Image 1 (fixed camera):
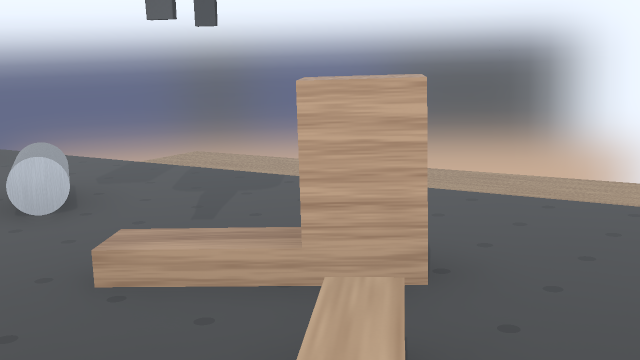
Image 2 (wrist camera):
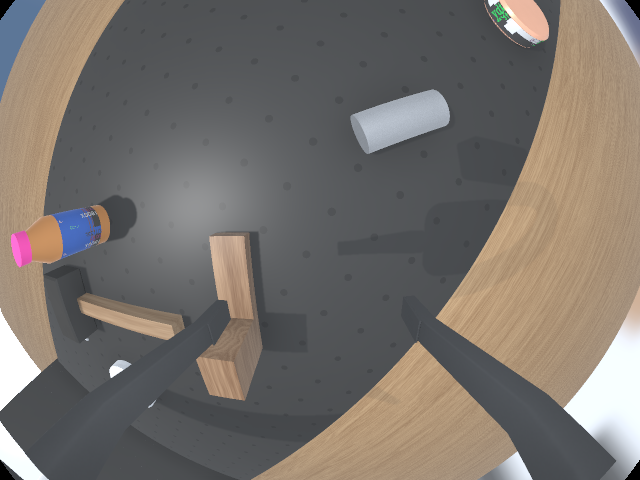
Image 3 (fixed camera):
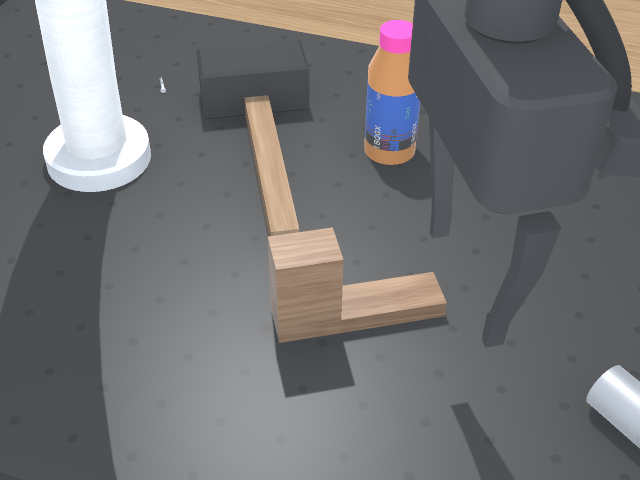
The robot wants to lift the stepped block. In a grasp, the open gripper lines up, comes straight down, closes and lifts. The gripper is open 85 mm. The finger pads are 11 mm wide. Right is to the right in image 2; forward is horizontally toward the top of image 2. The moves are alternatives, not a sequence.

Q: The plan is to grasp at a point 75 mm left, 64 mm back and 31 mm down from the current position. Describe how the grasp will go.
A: It's held firmly, and lifts cleanly.

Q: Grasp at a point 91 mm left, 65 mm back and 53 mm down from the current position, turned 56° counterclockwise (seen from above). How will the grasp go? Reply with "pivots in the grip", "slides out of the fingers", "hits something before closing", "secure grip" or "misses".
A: slides out of the fingers

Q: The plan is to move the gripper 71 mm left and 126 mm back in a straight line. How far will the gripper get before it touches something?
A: All the way

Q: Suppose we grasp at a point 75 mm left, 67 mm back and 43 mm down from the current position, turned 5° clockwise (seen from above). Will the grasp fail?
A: No

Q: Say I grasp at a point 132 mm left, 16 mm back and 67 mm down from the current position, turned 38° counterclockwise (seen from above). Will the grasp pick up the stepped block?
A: No

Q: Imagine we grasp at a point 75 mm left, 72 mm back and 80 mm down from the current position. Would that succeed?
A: Yes.

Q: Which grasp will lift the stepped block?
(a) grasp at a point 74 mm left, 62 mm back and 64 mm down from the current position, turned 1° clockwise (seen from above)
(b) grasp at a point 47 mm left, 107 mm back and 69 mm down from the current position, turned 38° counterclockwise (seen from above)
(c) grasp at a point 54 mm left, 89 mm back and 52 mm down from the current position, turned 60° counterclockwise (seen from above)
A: (a)

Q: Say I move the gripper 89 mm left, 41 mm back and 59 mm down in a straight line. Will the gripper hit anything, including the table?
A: No

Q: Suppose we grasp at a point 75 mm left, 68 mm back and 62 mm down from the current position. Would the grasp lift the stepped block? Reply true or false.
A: true

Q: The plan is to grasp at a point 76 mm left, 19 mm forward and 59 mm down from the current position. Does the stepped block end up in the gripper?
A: No
